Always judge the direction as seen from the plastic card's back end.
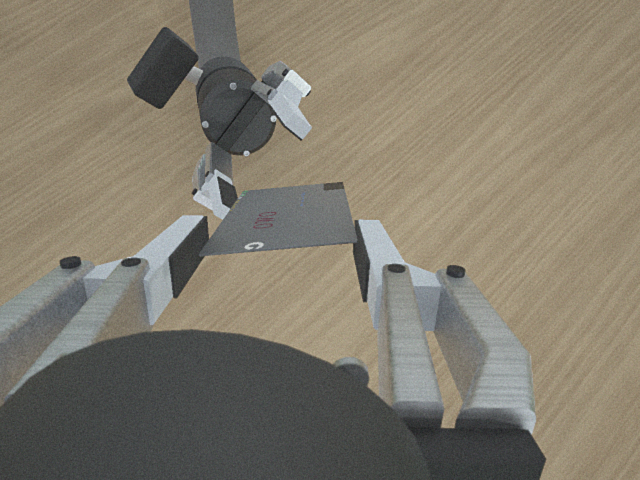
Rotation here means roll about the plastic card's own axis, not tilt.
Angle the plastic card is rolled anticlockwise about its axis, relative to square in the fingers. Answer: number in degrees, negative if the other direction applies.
7
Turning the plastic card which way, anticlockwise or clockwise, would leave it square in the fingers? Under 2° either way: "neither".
Clockwise
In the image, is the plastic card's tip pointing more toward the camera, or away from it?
Away
